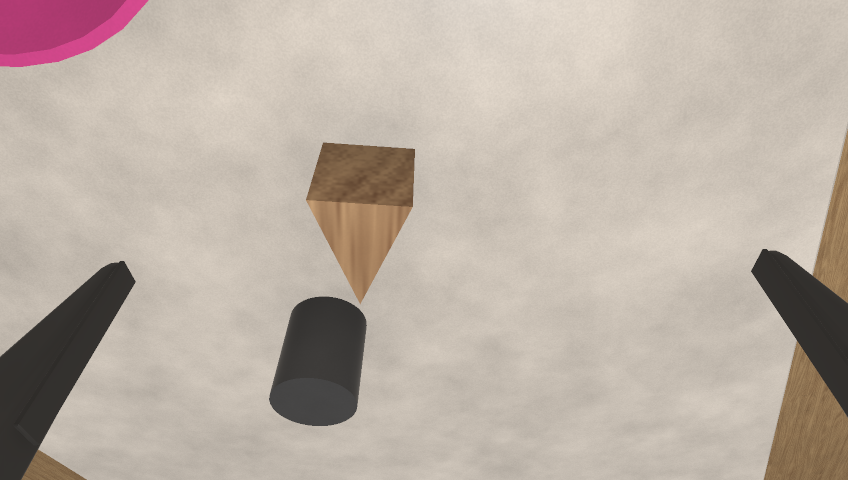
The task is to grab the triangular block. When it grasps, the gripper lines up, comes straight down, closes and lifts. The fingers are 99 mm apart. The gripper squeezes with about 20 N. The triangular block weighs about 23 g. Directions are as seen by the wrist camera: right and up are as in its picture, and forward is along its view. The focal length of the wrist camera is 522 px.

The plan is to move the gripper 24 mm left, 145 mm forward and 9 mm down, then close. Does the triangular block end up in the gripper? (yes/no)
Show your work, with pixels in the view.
Open fingertips: (261, 271) and (488, 267)
Their height above the table: 23 mm
Way in: clear.
The fingers overlap it by 16 mm from their tips.
Width at the pads: 4 mm
Once gripped, the pads press on it about 20° from head-on.
Weight: about 23 g
Center of mass: (364, 209), 31 mm horizontally from the middle of where it's gripped
The pads can hold that.
Answer: yes

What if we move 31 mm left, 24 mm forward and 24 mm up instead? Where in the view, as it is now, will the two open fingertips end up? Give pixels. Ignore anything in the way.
(43, 148) and (526, 136)

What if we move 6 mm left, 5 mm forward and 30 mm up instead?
(110, 91) and (701, 75)

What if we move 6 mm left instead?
(93, 271) and (718, 260)

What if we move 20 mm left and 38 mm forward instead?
(138, 261) and (563, 253)

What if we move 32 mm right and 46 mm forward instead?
(362, 260) and (765, 252)

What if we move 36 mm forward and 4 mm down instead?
(218, 279) and (653, 271)

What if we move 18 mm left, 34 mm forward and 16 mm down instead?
(132, 332) and (575, 326)

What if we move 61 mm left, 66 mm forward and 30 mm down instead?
(45, 361) and (390, 356)
